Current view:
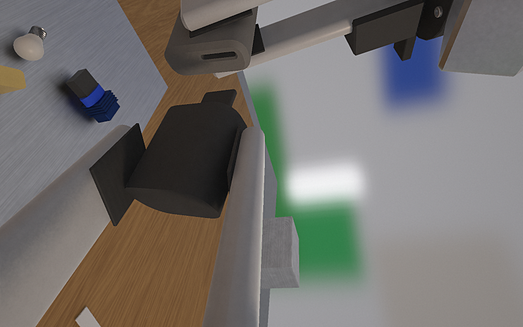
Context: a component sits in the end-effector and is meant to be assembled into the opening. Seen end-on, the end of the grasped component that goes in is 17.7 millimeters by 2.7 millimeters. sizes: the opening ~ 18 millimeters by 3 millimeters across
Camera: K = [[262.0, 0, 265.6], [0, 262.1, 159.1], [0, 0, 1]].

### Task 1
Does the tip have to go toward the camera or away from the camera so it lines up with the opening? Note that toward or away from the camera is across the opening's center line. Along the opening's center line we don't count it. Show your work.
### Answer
Tip at (221, 92), opening at (217, 57)
Gap along the axis ≈ 17.2 mm
Pushed straight in, it lands at (226, 66)
Its miss has a component of 6.9 px away from the camera
Scale that way ≈ 1.51 px/mm
Offset = 6.9 / 1.51 = 4.6 mm
=> Toward
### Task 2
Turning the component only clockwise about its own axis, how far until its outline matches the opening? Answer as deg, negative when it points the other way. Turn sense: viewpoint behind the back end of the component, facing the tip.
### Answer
10
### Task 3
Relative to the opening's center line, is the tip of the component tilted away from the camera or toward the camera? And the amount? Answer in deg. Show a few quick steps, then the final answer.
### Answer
If it were straight, the component would be seen about 50° from end-on
It's seen about 50° from end-on
Its back end leans 50 - 50 = 0°
=> 0 deg
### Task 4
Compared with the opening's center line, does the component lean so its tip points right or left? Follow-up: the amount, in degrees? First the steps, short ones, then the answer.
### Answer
Tip at (221, 92)
50 mm back along its center line: (180, 185)
If it were straight, that would be at (201, 190)
The difference has a component of 21.8 px left
At about 2.66 px/mm, that's 21.8 / 2.66 = 8.2 mm
Its back end leans asin(8.2 / 50) = 9° that way, so its tip points right
=> 9 deg right
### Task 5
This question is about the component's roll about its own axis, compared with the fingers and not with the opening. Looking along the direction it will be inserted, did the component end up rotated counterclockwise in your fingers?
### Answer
Yes
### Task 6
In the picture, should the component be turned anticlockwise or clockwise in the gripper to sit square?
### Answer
clockwise
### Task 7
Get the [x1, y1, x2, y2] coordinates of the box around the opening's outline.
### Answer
[200, 53, 235, 61]
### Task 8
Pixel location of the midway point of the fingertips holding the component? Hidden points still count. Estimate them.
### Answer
(192, 149)
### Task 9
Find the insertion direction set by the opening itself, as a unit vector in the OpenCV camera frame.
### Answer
[0.08, -0.89, 0.46]
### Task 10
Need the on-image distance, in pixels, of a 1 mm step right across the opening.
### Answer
2.1
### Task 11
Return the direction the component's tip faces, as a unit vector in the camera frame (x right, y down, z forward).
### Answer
[0.23, -0.84, 0.50]
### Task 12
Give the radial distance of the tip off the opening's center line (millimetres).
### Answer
6.8
